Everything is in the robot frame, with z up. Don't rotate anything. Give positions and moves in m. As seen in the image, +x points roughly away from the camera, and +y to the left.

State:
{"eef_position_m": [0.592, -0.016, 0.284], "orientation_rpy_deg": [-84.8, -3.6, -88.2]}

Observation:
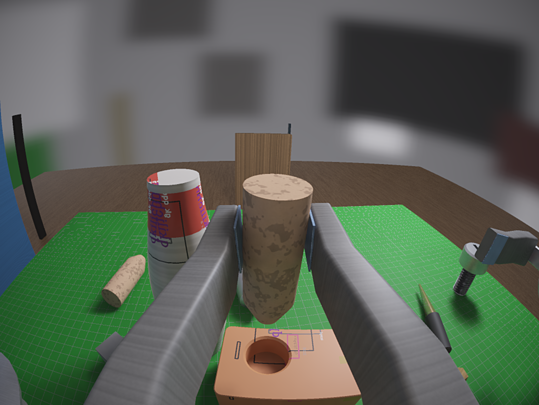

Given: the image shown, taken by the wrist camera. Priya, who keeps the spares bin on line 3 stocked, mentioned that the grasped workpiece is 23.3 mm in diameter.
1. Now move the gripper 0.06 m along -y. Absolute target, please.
[0.592, -0.076, 0.284]

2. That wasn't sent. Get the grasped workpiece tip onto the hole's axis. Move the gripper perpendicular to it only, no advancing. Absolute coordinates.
[0.594, -0.017, 0.284]
